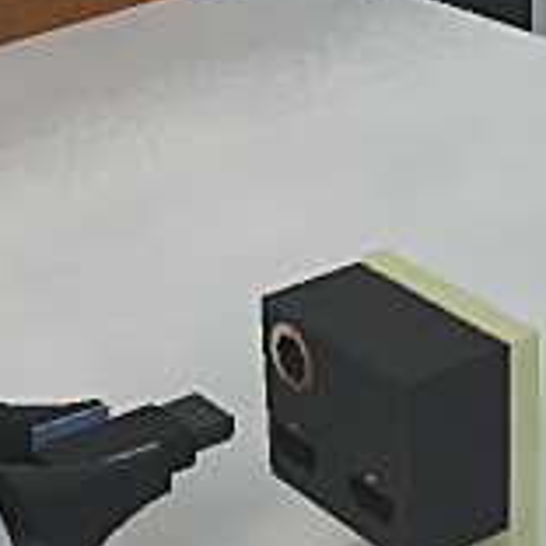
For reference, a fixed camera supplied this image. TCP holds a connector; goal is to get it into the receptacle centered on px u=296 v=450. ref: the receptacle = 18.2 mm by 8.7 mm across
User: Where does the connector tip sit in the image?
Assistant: [216, 417]

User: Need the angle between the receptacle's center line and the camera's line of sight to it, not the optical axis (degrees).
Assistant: 61.6

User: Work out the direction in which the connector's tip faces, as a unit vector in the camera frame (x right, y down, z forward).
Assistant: [0.80, -0.31, 0.51]

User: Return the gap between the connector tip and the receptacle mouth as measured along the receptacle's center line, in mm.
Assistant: 6.8

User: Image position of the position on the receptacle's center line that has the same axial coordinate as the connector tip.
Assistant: [275, 458]

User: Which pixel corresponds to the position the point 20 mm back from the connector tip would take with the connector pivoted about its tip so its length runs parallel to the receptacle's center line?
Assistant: [154, 441]

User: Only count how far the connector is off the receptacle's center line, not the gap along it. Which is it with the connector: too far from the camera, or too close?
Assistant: Too far from the camera, 23.2 mm.

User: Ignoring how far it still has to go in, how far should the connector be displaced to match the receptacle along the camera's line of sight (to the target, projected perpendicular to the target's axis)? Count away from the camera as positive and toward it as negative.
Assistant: -23.2 mm

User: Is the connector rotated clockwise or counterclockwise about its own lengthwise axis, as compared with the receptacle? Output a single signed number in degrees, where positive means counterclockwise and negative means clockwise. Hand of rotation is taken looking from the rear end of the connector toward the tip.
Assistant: 0.0
